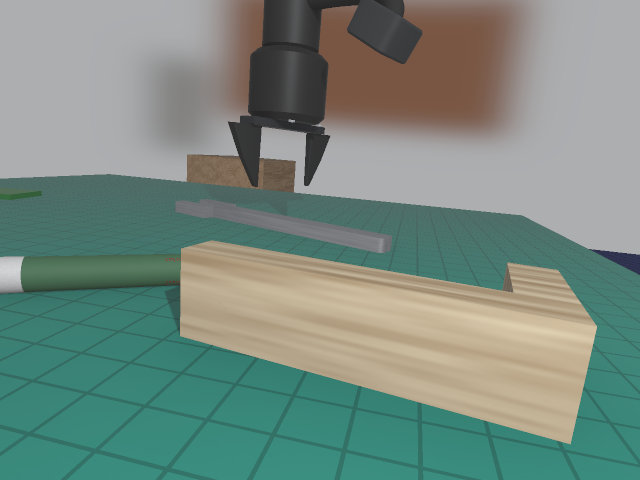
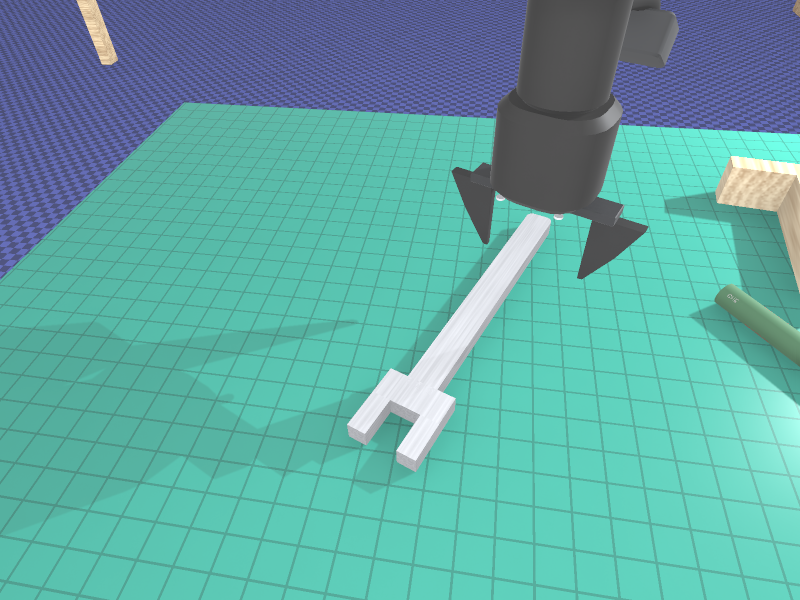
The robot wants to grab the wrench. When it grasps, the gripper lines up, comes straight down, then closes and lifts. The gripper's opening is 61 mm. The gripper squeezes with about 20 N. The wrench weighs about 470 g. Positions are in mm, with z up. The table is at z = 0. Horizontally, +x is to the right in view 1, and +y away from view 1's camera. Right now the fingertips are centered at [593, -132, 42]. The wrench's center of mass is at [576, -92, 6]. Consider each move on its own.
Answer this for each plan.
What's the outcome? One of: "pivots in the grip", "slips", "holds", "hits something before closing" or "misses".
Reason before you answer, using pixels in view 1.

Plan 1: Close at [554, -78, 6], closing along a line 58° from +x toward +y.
Open fingertips: [222, 218] and [265, 213]
Their height above the table: 6 mm
Way in: clear.
The fingers overlap it by 6 mm from their tips.
Width at the pads: 19 mm
Once gripped, the pads press on it head-on.
Weight: about 470 g
Center of mass: [265, 220], 26 mm horizontally from the middle of where it's gripped
The pads can hold that.
Answer: holds

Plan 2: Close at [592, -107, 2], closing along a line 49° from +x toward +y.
Open fingertips: [255, 230] and [303, 224]
Their height above the table: 2 mm
Way in: clear.
The fingers overlap it by 9 mm from their tips.
Width at the pads: 19 mm
Once gripped, the pads press on it about 5° from head-on.
Weight: about 470 g
Center of mass: [265, 220], 22 mm horizontally from the middle of where it's gripped
The pads can hold that.
Answer: holds
